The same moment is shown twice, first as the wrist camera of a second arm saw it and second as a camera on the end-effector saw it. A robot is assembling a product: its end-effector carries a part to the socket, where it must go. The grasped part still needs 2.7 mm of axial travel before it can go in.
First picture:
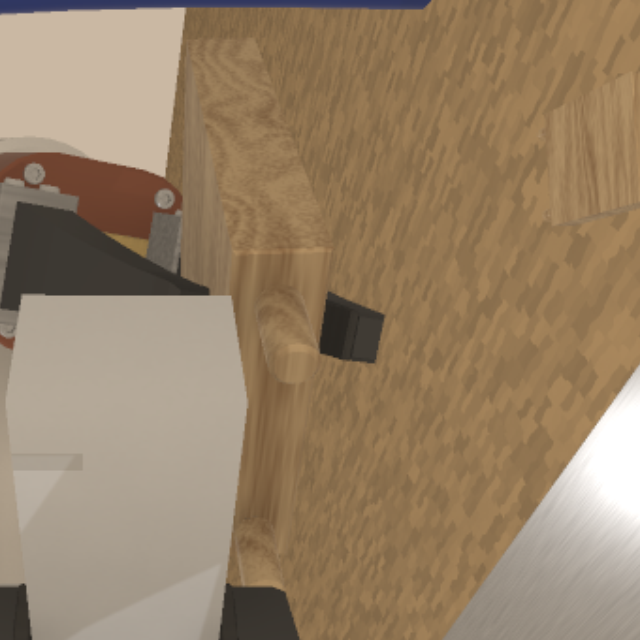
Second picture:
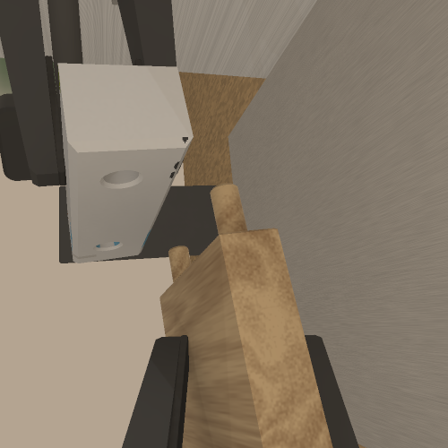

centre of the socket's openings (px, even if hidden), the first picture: (117, 522)
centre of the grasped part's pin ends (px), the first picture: (278, 495)
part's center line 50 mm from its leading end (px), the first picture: (230, 264)
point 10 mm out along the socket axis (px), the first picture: (118, 461)
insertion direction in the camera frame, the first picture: [0.01, 0.62, -0.79]
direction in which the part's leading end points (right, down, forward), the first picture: [0.04, 0.61, -0.79]
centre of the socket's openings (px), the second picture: (113, 219)
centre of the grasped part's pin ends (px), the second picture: (196, 223)
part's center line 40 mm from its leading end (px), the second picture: (228, 392)
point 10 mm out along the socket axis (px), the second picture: (120, 261)
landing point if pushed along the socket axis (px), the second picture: (194, 213)
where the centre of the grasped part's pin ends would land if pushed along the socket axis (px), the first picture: (281, 512)

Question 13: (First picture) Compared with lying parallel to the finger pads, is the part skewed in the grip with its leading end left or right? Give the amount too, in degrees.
left, 11°

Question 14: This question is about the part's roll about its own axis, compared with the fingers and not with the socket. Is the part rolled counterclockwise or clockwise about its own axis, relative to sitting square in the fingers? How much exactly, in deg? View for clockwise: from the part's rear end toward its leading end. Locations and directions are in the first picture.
clockwise, 21°

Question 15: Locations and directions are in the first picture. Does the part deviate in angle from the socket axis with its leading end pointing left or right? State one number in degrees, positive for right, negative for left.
2

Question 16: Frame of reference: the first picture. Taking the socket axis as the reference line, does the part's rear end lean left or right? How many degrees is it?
left, 2°

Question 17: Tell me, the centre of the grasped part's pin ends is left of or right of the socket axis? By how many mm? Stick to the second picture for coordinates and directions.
right, 19.1 mm

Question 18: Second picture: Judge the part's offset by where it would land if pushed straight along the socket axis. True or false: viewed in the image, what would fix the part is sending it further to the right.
False
